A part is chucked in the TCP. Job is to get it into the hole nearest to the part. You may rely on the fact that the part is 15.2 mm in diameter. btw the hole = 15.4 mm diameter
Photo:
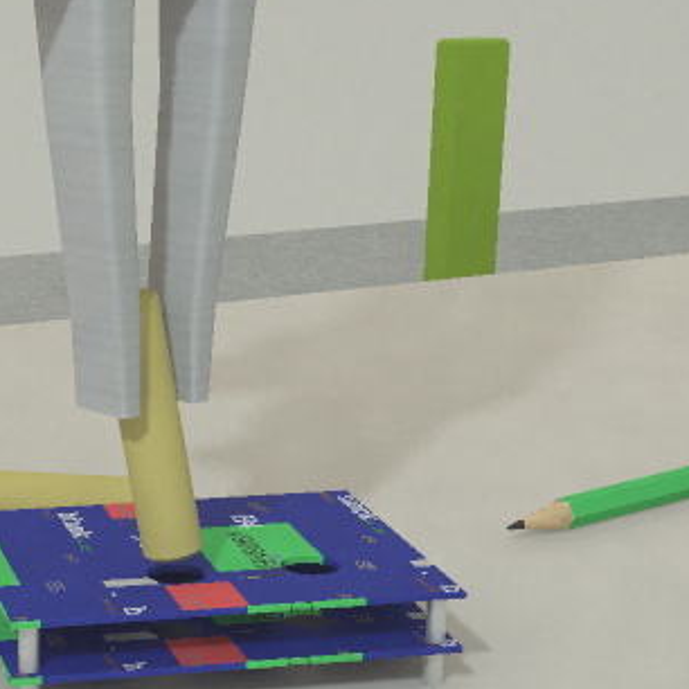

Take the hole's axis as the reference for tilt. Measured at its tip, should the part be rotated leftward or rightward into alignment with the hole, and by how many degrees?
Leftward, 11°
